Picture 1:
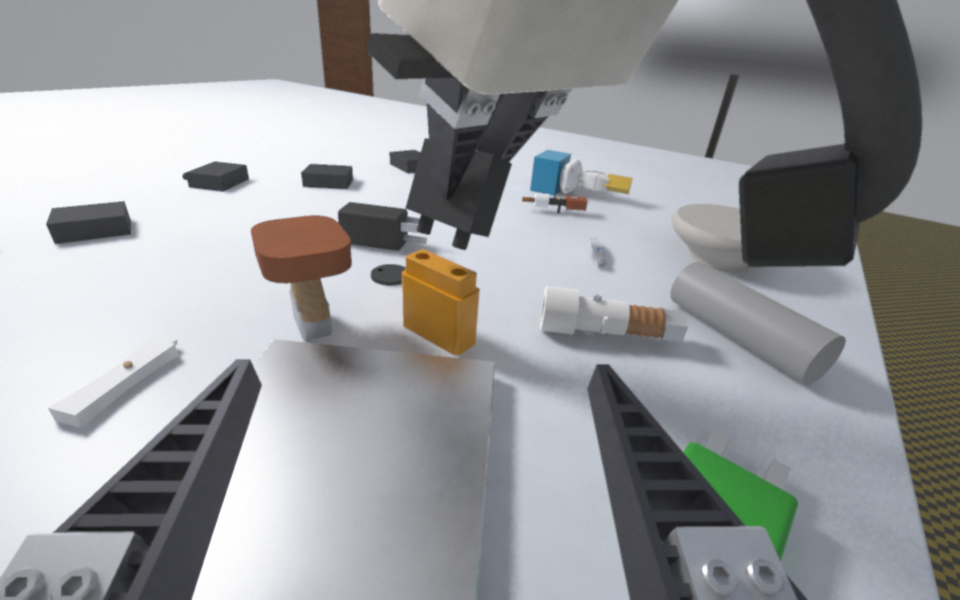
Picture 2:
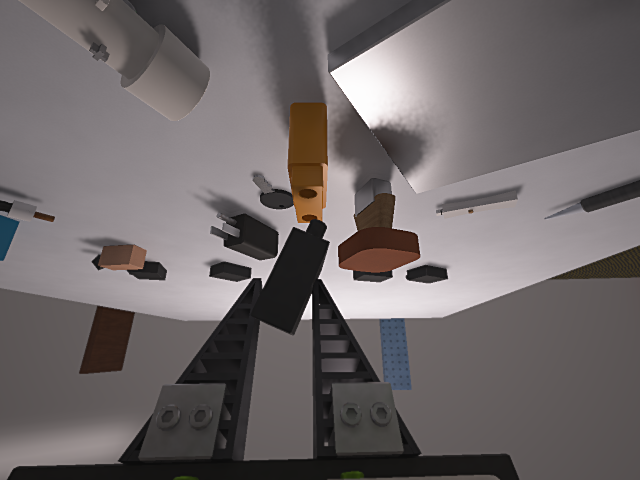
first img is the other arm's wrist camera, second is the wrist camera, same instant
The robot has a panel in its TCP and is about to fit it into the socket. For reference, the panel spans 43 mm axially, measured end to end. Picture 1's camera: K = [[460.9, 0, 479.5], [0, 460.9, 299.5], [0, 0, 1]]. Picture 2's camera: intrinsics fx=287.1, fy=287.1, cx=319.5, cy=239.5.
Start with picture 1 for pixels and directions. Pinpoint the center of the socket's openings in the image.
[440, 263]
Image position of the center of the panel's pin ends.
[440, 240]
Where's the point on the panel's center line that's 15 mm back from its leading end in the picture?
[449, 209]
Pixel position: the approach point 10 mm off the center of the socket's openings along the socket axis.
[441, 245]
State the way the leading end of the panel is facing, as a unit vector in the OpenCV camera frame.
[-0.30, 0.93, 0.21]
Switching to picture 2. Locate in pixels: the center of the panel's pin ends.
[317, 233]
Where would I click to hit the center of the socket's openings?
[308, 207]
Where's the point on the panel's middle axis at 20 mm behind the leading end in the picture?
[299, 275]
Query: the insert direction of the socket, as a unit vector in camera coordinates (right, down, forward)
[0.00, -0.93, 0.36]
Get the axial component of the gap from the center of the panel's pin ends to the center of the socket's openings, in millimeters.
14.9 mm
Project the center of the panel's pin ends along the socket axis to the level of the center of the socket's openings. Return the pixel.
[317, 203]
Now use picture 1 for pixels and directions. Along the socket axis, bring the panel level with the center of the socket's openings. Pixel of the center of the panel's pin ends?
[439, 268]
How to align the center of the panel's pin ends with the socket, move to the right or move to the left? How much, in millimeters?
right, 0.4 mm
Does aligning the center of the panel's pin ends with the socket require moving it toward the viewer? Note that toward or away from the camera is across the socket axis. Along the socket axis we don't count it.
no
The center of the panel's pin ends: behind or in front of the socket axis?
in front
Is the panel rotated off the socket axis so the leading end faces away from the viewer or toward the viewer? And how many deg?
toward, 17°
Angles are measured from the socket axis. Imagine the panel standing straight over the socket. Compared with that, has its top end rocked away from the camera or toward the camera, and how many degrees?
Away from the camera, 17 degrees.
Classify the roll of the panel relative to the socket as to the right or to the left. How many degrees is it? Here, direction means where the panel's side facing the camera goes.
left, 4°
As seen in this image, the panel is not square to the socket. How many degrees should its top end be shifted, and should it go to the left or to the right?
15 degrees, to the left
